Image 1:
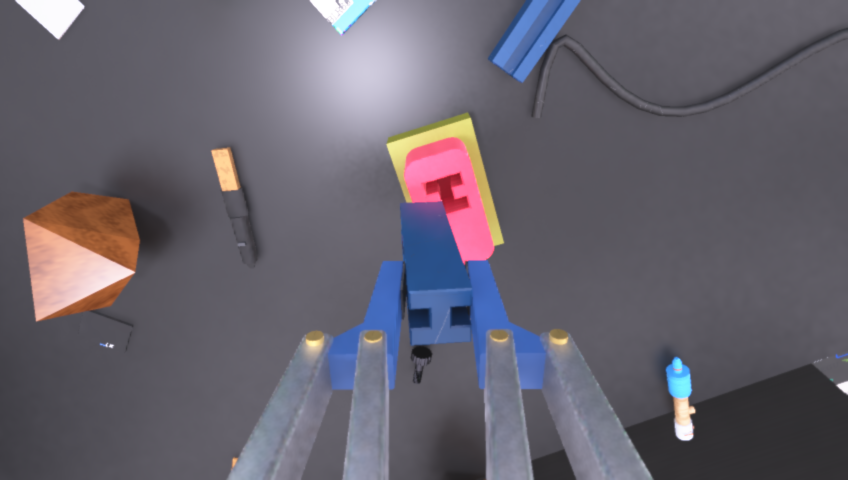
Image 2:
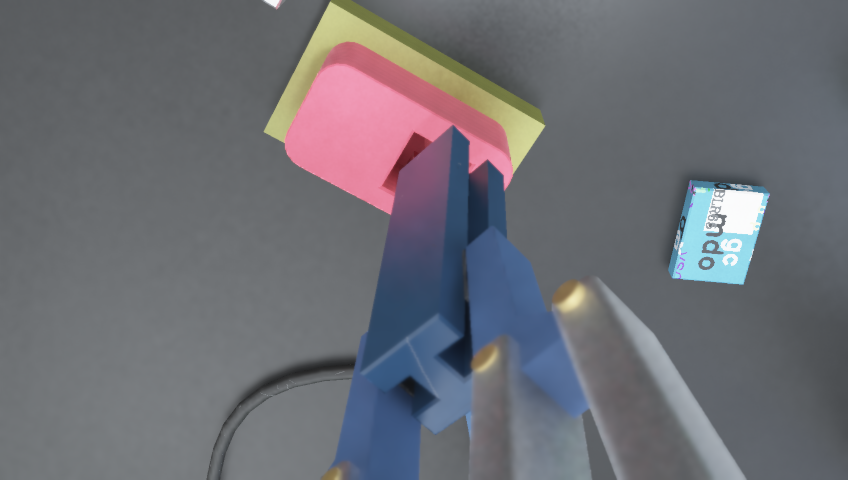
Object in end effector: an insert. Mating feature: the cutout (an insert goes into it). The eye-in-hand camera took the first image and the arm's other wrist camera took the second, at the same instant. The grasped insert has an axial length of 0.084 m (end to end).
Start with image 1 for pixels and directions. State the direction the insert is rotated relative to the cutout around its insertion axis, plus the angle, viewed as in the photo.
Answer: clockwise, 16.1°
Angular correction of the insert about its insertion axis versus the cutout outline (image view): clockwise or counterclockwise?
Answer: counterclockwise
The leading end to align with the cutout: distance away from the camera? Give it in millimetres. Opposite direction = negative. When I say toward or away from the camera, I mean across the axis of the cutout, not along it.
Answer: -2.4
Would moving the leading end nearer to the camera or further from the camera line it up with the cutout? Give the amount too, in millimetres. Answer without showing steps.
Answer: nearer, 2.4 mm
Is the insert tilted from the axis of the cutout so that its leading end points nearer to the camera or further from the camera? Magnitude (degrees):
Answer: further, 1.2°
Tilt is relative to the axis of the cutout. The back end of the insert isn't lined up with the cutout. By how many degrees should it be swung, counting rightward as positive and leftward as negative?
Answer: -4.1°
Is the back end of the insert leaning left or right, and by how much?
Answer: Right, 4.1°
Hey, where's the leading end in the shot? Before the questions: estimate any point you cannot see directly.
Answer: (421, 221)
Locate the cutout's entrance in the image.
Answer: (446, 196)
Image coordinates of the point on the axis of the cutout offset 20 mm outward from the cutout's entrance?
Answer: (448, 210)
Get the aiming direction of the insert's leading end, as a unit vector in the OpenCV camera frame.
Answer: [-0.08, -0.39, 0.92]
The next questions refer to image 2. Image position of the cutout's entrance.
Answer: (426, 175)
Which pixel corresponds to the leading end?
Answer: (451, 172)
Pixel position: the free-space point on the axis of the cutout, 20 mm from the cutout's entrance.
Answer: (424, 203)
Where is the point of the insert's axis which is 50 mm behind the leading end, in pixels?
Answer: (444, 274)
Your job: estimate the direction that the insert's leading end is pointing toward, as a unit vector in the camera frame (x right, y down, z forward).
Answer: [0.06, -0.50, 0.87]
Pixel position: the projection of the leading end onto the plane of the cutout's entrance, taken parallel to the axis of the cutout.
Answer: (451, 139)
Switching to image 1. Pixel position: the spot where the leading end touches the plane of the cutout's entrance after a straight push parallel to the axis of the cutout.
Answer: (421, 202)
